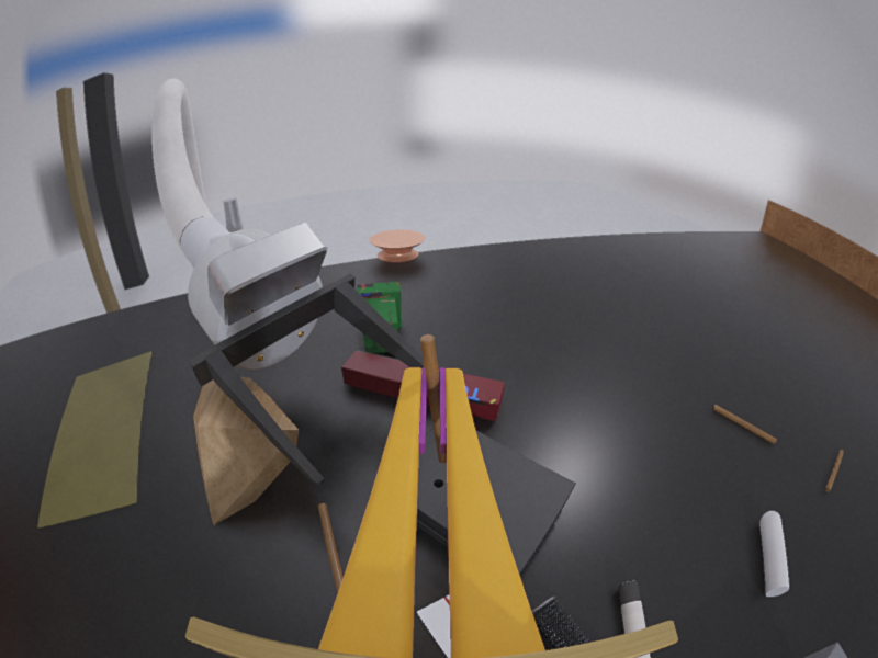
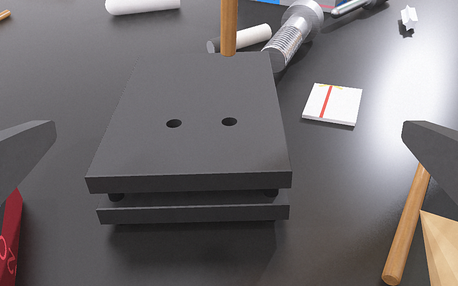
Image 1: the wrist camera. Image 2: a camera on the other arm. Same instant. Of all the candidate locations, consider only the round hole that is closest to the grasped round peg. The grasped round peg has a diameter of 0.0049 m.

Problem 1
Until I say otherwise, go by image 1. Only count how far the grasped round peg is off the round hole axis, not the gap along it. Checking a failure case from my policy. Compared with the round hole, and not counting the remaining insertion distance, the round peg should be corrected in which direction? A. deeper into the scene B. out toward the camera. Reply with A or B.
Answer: A

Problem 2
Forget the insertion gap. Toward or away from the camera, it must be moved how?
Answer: Away from the camera

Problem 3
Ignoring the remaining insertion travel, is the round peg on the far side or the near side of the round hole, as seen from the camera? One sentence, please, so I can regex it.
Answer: It is on the near side.

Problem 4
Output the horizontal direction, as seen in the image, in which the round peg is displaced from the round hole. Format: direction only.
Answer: right

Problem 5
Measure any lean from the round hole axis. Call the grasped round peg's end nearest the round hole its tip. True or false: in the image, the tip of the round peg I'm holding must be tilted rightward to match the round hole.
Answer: False

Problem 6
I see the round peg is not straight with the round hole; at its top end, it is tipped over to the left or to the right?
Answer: It is tipped to the left.

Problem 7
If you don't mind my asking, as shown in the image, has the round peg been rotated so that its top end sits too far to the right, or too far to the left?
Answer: Its top end sits 6° too far to the left.
